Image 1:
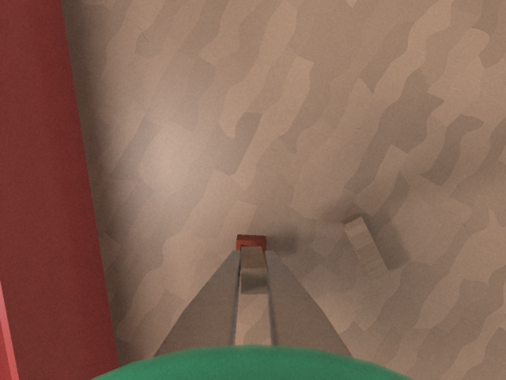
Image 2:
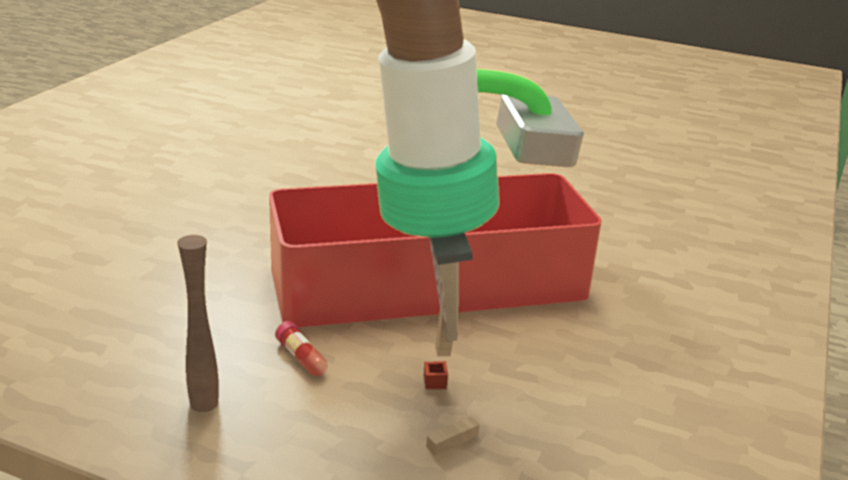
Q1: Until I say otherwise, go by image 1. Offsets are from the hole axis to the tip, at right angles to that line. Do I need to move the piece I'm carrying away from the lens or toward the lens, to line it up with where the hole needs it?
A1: I need to move it away from the lens.
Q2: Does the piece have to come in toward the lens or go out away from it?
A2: out
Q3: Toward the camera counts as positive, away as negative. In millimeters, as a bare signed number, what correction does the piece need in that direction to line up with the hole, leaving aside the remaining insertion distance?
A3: -4
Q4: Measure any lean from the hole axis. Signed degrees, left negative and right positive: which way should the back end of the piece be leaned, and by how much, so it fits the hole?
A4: -2°
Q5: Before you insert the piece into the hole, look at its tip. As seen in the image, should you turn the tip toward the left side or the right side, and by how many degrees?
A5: The right side, 2 degrees
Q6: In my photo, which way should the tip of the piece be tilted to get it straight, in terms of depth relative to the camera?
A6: Toward the camera
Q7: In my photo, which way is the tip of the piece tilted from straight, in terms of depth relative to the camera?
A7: Away from the camera
